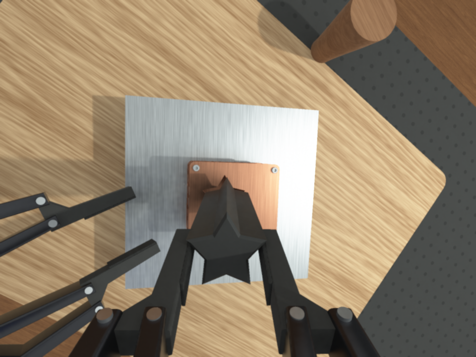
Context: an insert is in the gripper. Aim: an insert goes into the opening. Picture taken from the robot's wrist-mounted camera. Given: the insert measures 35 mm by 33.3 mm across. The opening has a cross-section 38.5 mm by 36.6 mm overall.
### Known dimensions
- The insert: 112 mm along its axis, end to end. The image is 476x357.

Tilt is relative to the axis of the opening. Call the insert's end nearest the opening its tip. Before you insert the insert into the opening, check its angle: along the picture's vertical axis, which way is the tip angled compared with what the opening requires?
Up
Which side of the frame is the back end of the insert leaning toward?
Left
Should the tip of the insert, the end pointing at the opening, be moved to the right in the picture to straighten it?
No
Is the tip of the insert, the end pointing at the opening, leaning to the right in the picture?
Yes
